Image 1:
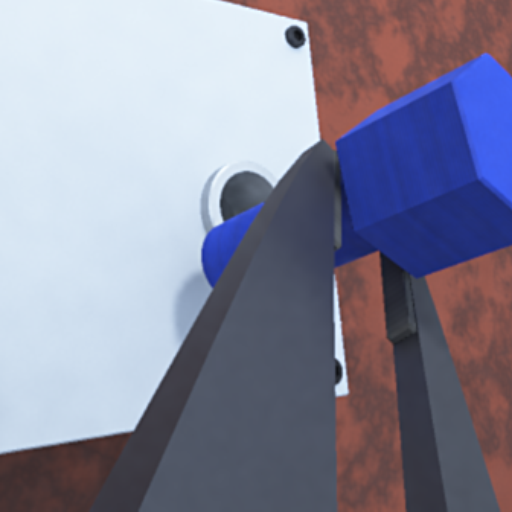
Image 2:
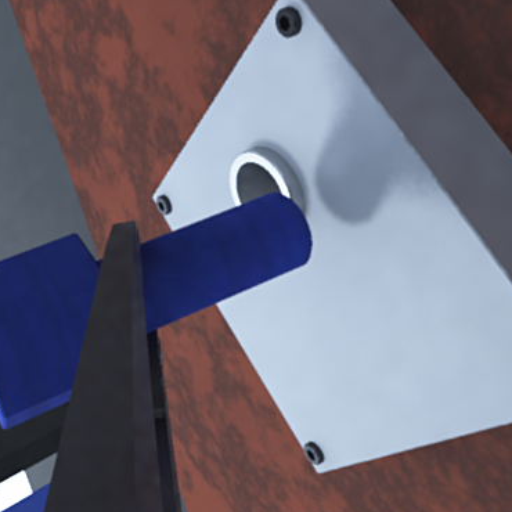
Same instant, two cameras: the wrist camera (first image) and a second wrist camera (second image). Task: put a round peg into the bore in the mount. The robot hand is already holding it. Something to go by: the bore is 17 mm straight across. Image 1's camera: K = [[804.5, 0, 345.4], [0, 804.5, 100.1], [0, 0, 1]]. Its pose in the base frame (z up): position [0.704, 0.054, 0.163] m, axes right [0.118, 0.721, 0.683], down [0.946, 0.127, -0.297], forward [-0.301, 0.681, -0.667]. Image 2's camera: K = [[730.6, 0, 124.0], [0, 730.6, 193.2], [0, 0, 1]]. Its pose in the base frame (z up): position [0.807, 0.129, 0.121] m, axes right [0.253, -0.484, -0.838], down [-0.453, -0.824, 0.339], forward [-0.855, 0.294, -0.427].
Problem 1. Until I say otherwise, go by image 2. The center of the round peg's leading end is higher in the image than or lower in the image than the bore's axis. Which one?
Lower
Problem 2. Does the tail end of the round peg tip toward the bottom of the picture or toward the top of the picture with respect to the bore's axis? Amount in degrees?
3° up
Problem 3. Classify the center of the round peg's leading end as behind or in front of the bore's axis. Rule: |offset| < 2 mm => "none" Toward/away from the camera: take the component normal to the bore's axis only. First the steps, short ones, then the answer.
Image 2: tip at [291, 227], bore at [259, 196]
Image 1: tip at [230, 264], bore at [251, 208]
Let g be the gap along the axis, d the offset away from image 2's camera, and s the offset downward in image 2
s ≈ 8.9 mm
In image 2 it looks -3.2 mm out along the axis: 0.82 g + 0.57 d - 0.02 s = -3.2
In image 1 it looks 9.2 mm across the axis (down is positive): -0.87 d - 0.49 s = 9.2
Solving: g = 7.1 mm, d = -15.6 mm
=> In front
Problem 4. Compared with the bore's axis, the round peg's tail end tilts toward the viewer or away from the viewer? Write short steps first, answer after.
If it were straight, the round peg would be seen about 54° from end-on
It's seen about 62° from end-on
Its tail end leans 62 - 54 = 8° away from the viewer, so its tip points toward the viewer
=> Away
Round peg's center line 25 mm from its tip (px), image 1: [317, 225]
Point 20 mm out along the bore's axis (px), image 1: [310, 187]
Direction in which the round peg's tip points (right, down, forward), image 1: [-0.72, 0.40, 0.57]
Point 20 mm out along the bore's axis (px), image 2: [190, 227]
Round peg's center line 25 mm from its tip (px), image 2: [185, 270]
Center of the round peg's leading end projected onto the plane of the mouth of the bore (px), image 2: [316, 215]
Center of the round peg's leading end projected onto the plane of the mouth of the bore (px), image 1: [210, 270]
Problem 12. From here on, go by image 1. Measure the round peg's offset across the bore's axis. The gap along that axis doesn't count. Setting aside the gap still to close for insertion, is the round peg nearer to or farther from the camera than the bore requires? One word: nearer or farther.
nearer
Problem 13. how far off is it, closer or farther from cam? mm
closer, 14.9 mm
